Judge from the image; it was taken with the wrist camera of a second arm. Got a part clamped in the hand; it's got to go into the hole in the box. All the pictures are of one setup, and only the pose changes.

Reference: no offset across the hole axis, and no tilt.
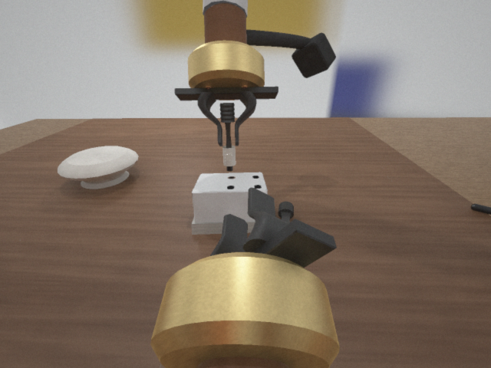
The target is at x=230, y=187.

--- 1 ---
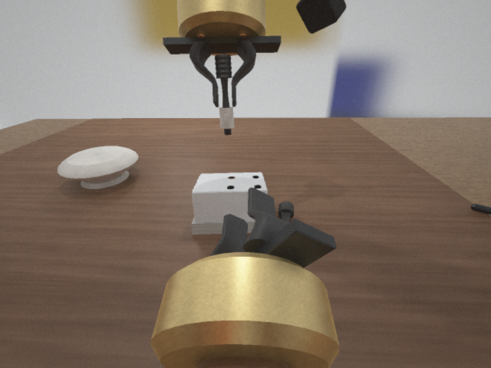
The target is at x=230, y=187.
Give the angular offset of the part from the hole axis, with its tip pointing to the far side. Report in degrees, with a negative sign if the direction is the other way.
0
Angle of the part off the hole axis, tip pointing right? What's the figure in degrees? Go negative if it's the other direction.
1
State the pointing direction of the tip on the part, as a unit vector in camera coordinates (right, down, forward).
[0.04, 0.94, 0.35]
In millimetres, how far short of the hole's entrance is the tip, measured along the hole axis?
57.3 mm

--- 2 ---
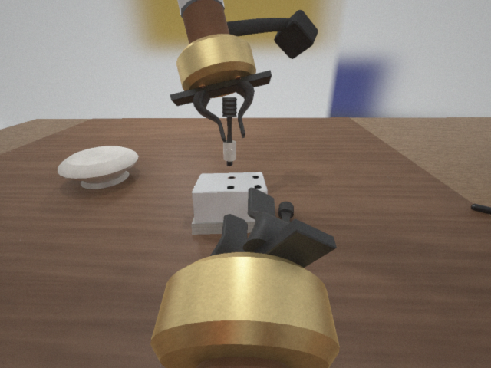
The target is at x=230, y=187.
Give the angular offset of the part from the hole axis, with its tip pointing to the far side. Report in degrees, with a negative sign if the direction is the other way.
1
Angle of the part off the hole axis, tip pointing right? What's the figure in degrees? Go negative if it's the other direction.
-2
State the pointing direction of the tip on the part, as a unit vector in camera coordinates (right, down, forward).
[-0.02, 0.93, 0.36]
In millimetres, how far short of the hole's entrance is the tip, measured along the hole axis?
24.2 mm

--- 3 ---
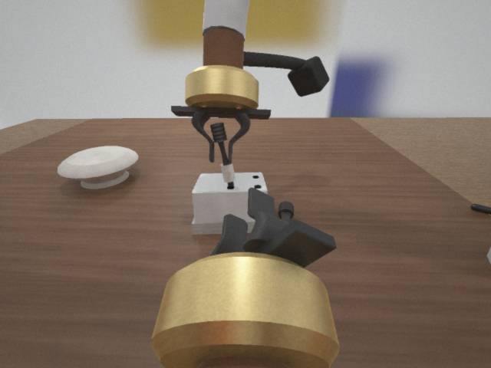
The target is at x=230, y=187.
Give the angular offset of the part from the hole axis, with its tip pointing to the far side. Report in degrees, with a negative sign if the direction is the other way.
-2
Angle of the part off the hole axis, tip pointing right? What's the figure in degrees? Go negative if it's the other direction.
10
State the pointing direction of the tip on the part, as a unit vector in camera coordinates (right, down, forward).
[0.20, 0.93, 0.32]
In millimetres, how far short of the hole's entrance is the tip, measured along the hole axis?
1.3 mm

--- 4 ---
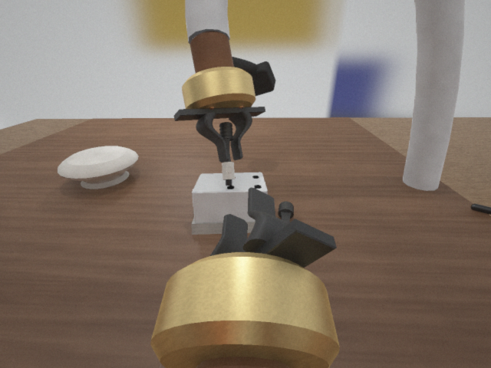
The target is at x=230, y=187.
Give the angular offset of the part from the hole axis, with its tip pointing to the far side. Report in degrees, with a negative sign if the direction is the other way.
-22
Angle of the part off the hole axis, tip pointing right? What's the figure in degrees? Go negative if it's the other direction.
0
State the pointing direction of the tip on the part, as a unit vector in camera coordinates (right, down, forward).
[0.05, 1.00, -0.02]
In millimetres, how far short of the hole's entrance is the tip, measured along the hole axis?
2.2 mm
